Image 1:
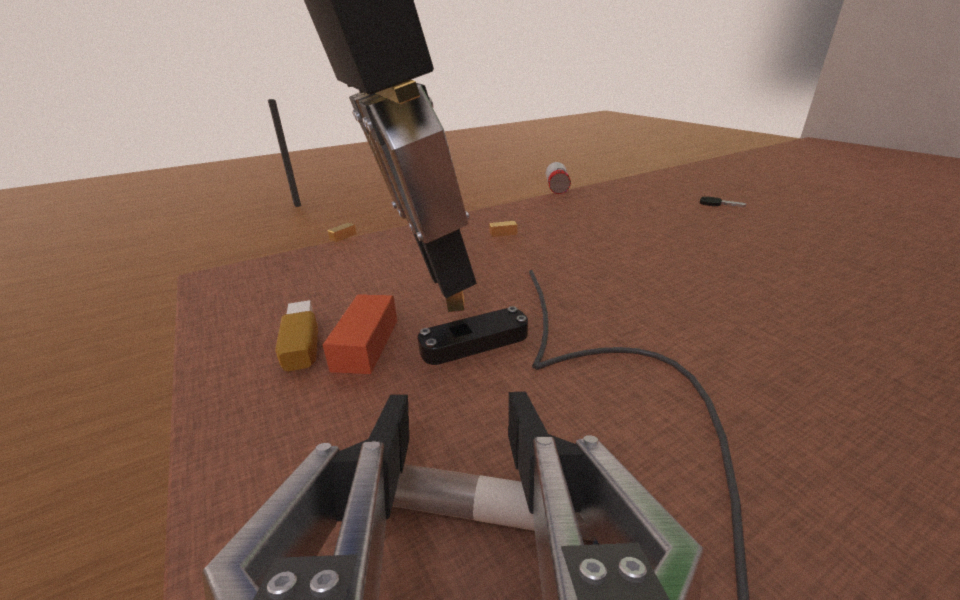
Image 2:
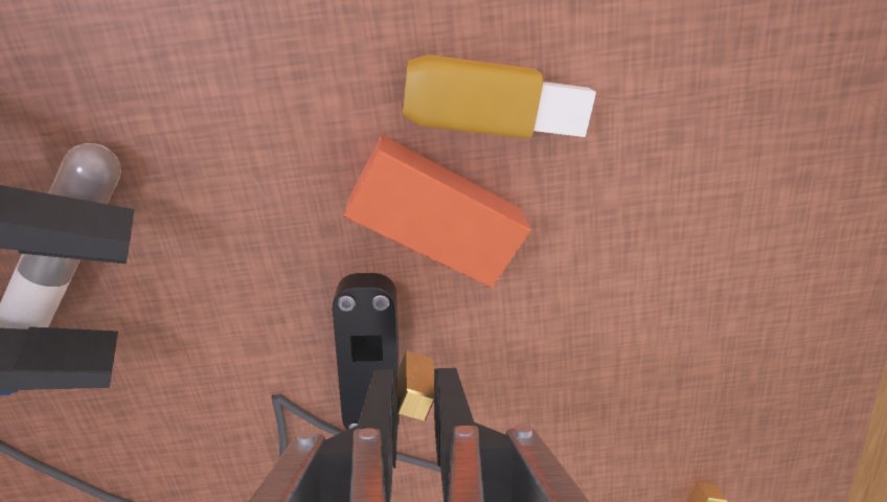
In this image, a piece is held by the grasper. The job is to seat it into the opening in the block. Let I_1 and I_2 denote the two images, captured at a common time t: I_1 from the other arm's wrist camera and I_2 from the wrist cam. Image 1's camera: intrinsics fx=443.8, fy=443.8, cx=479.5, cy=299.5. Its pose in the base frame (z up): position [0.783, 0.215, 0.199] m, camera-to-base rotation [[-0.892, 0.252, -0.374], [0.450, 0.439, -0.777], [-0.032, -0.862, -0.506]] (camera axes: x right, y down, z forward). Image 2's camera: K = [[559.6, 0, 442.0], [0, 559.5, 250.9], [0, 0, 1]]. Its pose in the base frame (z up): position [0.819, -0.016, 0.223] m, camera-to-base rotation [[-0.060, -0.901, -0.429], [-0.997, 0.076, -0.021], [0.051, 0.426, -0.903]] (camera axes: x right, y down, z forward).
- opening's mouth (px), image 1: x=460, y=330
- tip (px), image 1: x=456, y=307
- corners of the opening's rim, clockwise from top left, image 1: x=448, y=327, x=466, y=323, x=473, y=332, x=454, y=337
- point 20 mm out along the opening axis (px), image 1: x=458, y=301
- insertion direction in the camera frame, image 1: [0.03, 0.86, 0.51]
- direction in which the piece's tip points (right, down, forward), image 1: [0.11, 0.85, 0.52]
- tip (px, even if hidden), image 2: x=414, y=364
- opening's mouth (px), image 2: x=366, y=348
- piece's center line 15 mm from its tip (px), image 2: x=415, y=388
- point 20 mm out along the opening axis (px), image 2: x=362, y=382
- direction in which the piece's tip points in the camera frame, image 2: [-0.07, -0.35, 0.93]
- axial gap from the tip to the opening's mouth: 5.0 mm
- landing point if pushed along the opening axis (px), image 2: x=414, y=356
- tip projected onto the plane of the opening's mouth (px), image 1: x=457, y=314
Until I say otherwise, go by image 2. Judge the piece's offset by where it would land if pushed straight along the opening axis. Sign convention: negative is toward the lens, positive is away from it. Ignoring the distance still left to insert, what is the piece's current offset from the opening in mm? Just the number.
2.9
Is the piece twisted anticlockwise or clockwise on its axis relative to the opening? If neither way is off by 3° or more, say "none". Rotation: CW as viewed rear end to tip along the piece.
clockwise
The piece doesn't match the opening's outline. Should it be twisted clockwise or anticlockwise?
anticlockwise
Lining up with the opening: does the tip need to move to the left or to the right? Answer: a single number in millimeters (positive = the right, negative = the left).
-17.9
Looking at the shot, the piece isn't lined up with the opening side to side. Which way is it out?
Right
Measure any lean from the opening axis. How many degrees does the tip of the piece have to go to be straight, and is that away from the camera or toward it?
5°, toward the camera
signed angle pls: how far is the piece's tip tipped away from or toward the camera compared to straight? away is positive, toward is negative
+5°
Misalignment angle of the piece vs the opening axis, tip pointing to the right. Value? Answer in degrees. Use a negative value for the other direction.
-1
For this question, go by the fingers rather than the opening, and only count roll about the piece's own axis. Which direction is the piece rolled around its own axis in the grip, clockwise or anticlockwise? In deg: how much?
21° clockwise
